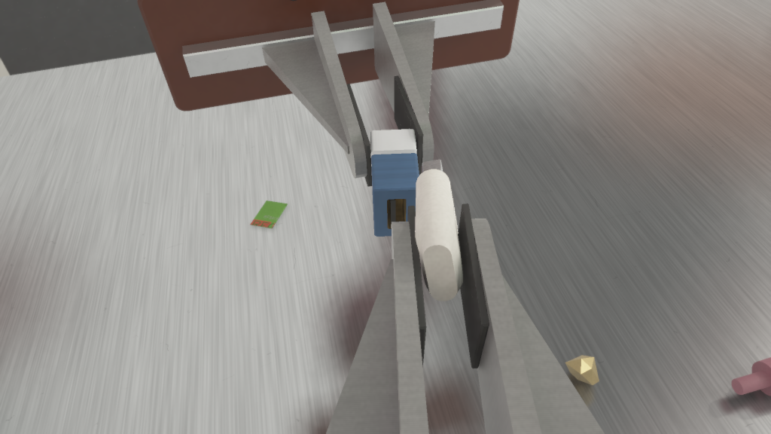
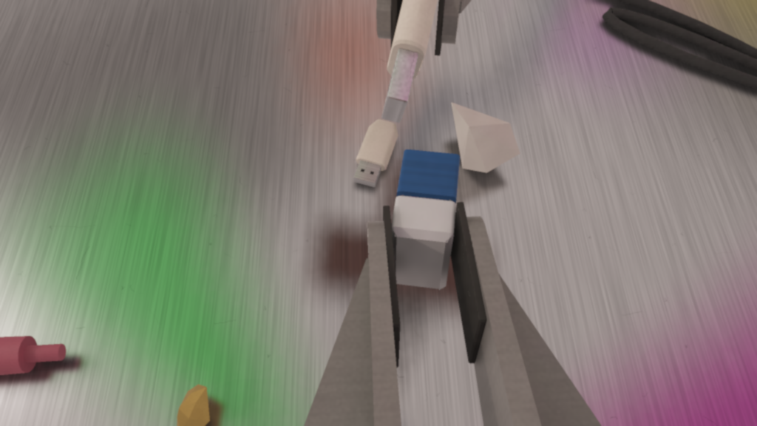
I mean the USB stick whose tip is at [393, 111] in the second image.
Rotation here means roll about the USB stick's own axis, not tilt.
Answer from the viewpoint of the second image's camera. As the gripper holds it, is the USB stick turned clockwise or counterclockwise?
Clockwise
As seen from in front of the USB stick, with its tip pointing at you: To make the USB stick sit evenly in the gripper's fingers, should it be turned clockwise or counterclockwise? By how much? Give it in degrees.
Counterclockwise, 10°
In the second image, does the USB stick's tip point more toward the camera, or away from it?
Toward
